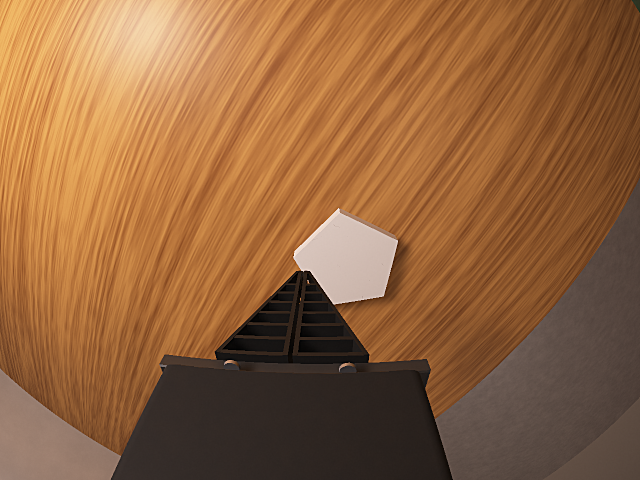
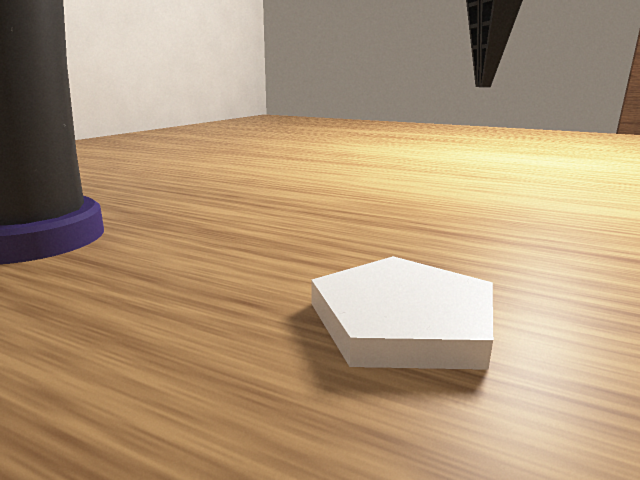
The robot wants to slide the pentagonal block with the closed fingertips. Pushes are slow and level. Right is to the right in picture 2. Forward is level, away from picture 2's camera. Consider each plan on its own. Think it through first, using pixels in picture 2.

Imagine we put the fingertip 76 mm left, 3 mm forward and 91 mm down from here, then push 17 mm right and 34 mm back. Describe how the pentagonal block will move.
Center of mass: (405, 307)
Path: (313, 268) to (349, 298)
Looking along the push, its line passes 21 mm right of the center of mass.
Pushing on the right turns it counterclockwise.
Answer: It slides, and turns counterclockwise by about 20° (seen from above).

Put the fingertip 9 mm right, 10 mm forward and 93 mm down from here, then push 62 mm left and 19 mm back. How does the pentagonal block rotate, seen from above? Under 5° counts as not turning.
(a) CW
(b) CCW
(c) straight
Center of mass: (405, 307)
Path: (471, 267) to (360, 281)
Looking along the push, its line passes 31 mm right of the center of mass.
Pushing on the right turns it counterclockwise.
Answer: b

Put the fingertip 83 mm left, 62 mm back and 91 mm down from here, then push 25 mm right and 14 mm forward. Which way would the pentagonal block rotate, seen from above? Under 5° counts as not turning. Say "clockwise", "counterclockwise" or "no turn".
Center of mass: (405, 307)
Path: (295, 334) to (357, 316)
The line of the push goes through the center of mass.
That leaves almost no lever to turn it.
Answer: no turn

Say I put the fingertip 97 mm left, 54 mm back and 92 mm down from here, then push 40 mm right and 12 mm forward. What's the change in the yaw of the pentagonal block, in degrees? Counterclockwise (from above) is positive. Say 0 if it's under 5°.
Center of mass: (405, 307)
Path: (261, 324) to (356, 310)
The line of the push goes through the center of mass.
That leaves almost no lever to turn it.
Answer: 0

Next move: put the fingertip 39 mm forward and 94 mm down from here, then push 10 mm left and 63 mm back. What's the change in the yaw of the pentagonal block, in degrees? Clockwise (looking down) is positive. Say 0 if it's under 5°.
Center of mass: (405, 307)
Path: (441, 248) to (453, 296)
Looking along the push, its line passes 23 mm left of the center of mass.
Pushing on the left turns it clockwise.
Answer: 17

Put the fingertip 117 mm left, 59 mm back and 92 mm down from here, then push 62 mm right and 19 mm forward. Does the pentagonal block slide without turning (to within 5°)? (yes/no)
Center of mass: (405, 307)
Path: (209, 330) to (360, 308)
Looking along the push, its line passes 1 mm left of the center of mass.
That leaves almost no lever to turn it.
Answer: yes
